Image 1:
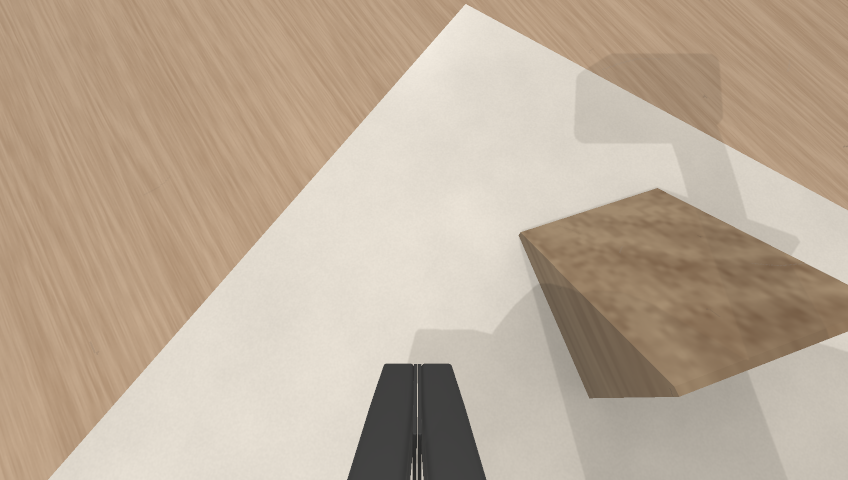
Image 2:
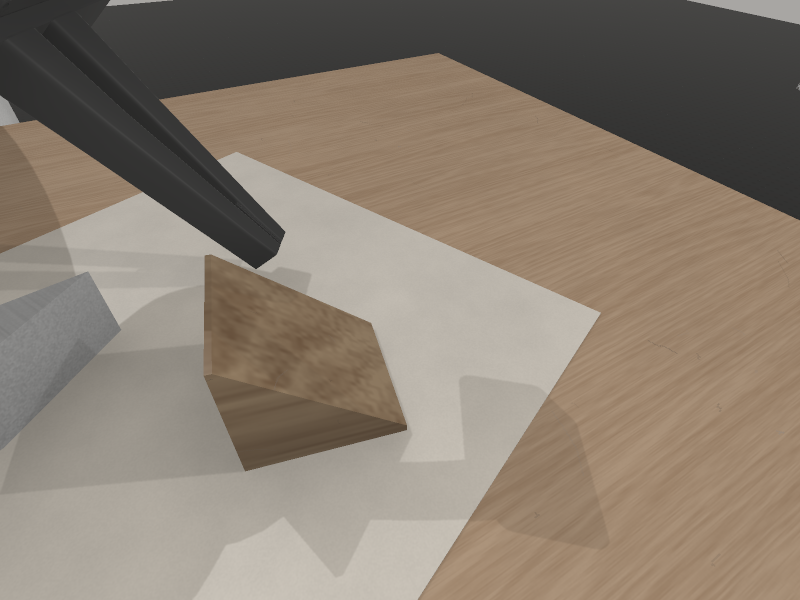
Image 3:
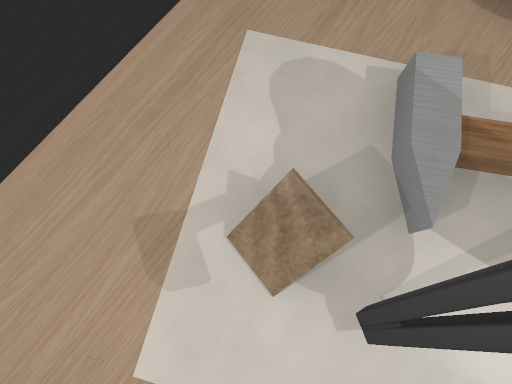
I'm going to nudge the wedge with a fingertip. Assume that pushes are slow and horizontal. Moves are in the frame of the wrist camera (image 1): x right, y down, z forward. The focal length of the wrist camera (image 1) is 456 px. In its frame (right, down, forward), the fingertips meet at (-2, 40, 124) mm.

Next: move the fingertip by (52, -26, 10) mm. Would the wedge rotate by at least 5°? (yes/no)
yes
